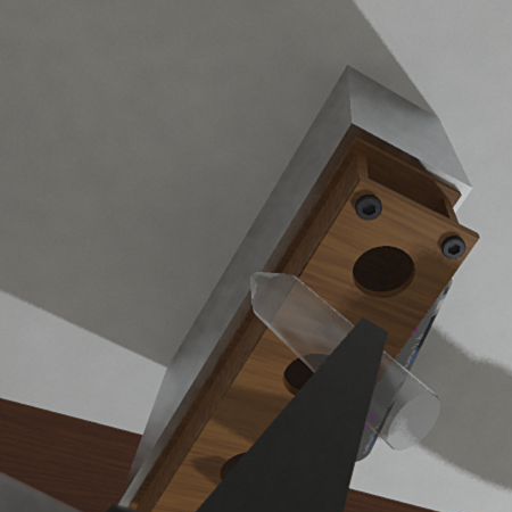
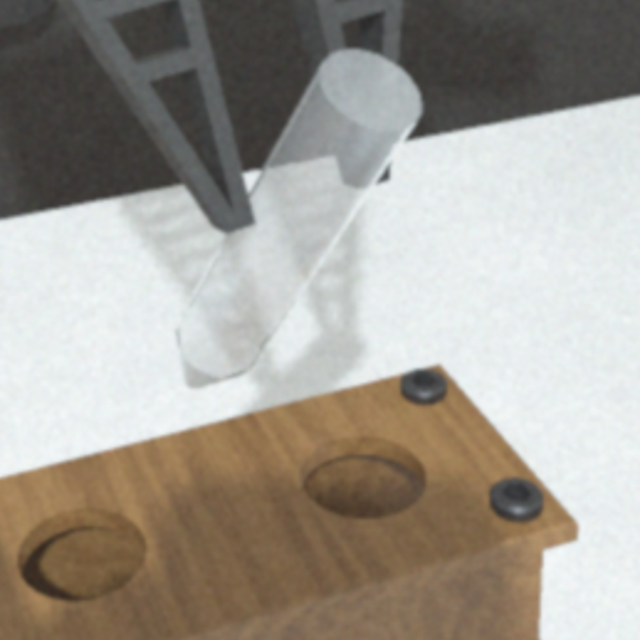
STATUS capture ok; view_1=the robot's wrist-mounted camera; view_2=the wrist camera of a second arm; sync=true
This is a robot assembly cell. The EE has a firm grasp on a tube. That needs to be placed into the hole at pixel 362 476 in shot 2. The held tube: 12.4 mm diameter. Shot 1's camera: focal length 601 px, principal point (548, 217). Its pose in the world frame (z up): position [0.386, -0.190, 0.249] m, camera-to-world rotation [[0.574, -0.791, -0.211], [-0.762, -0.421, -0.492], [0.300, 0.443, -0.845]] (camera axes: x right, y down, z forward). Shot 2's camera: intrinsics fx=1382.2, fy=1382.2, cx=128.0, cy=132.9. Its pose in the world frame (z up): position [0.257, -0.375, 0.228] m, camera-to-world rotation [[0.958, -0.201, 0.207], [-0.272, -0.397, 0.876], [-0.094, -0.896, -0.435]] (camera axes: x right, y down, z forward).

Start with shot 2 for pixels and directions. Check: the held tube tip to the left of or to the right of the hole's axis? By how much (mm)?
left, 23 mm
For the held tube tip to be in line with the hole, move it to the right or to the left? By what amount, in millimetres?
right, 23 mm
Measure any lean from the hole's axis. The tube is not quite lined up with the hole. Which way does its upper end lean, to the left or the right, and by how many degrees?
To the right, 22°
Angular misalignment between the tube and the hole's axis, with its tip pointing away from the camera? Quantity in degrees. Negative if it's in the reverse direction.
22
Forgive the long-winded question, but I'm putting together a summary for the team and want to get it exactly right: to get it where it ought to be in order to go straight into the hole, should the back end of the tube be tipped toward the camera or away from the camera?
Away
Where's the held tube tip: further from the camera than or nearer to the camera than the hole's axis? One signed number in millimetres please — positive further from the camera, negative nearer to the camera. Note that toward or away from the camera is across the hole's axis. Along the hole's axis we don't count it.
21
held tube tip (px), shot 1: (256, 277)
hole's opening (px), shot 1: (384, 272)
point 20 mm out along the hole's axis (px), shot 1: (389, 315)
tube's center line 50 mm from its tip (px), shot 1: (371, 382)
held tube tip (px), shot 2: (192, 380)
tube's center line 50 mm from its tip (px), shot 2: (322, 168)
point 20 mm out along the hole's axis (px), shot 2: (359, 350)
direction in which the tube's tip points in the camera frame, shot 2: [-0.28, 0.64, 0.72]
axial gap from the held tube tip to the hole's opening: 1 mm
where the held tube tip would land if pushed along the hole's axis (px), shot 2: (193, 385)
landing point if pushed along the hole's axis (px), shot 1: (256, 275)
